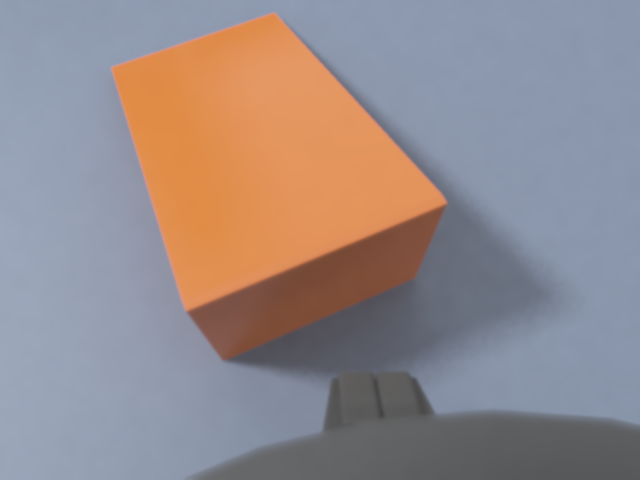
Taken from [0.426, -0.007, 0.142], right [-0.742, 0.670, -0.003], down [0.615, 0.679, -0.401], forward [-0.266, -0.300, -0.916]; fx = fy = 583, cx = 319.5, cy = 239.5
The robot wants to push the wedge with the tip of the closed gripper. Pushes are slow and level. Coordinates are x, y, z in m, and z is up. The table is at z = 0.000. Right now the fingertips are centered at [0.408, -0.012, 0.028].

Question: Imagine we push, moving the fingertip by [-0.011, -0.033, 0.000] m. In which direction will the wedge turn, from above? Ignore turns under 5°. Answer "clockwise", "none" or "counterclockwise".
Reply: none
